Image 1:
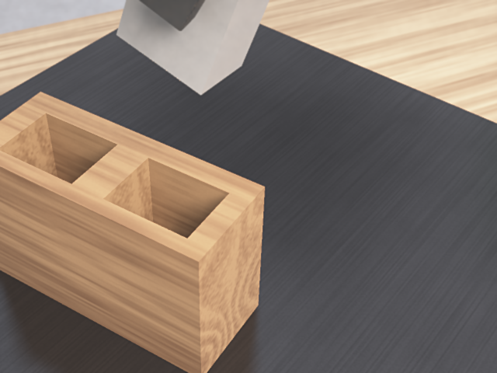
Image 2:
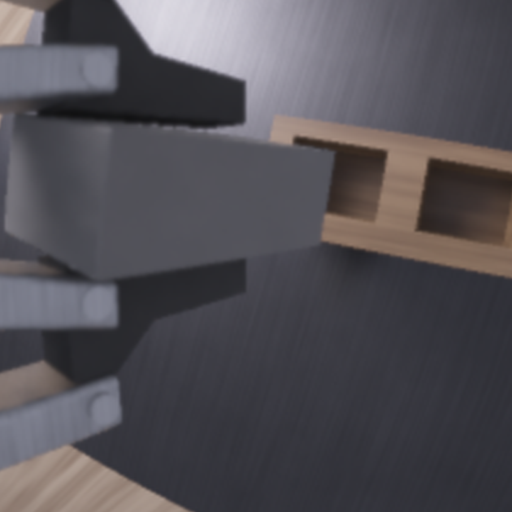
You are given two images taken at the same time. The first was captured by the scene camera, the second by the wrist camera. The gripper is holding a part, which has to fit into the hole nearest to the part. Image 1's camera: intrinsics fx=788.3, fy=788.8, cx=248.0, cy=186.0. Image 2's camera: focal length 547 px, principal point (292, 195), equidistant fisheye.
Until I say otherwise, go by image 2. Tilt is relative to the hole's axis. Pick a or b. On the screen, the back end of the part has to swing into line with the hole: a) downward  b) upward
b
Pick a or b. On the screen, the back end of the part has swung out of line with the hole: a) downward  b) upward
a
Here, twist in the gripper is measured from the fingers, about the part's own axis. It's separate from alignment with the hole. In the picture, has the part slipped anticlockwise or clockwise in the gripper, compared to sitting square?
clockwise
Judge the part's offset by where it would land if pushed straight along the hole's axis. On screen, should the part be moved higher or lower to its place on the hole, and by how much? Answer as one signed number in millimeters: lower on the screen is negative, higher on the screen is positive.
+5.2 mm
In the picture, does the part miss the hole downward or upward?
It misses downward in the picture.
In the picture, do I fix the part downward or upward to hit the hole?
Fix it upward in the picture.
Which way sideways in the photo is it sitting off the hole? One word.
left
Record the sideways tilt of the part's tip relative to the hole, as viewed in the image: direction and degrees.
Right, 17.8°
